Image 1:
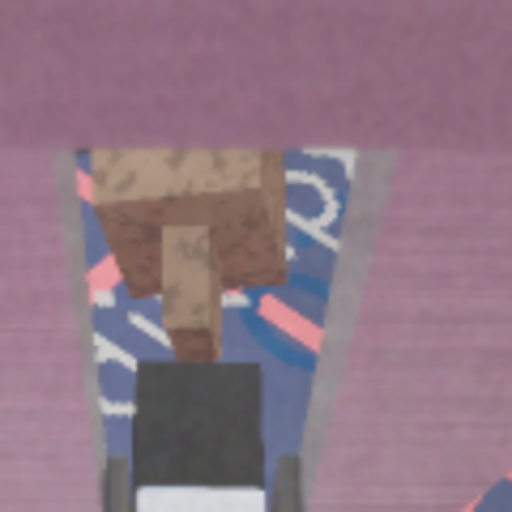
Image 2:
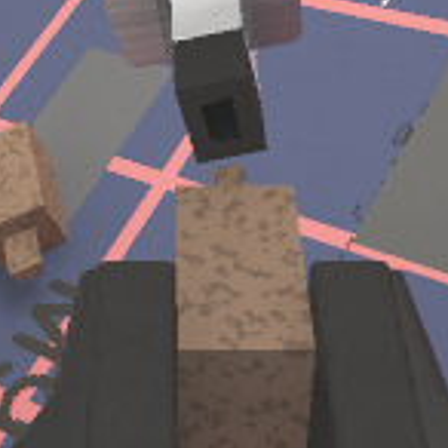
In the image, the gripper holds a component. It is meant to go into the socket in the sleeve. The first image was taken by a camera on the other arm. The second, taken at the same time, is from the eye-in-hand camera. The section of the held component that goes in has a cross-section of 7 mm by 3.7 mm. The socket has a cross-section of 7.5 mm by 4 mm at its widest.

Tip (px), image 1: (193, 346)
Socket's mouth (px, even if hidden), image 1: (194, 404)
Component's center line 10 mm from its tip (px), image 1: (192, 238)
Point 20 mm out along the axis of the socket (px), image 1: (190, 189)
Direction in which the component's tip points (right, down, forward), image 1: [0.01, 0.95, -0.31]
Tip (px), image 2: (229, 184)
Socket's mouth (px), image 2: (221, 121)
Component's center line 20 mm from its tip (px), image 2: (237, 300)
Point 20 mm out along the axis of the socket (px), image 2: (231, 233)
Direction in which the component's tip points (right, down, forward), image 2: [-0.01, -0.54, 0.84]
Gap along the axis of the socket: 7.6 mm
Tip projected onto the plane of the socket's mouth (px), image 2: (225, 144)
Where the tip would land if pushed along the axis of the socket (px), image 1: (194, 429)
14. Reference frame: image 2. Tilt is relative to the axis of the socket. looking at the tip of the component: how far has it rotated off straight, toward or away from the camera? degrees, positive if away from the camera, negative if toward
+3.4°
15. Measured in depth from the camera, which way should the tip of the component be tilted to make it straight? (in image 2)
Toward the camera
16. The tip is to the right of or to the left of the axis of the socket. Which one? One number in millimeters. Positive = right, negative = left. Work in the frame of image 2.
+0.3
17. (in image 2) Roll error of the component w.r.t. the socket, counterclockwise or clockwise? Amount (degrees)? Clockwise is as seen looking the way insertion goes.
Clockwise, 13.8 degrees
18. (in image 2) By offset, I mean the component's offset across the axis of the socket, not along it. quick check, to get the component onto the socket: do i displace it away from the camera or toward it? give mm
toward the camera, 4.0 mm
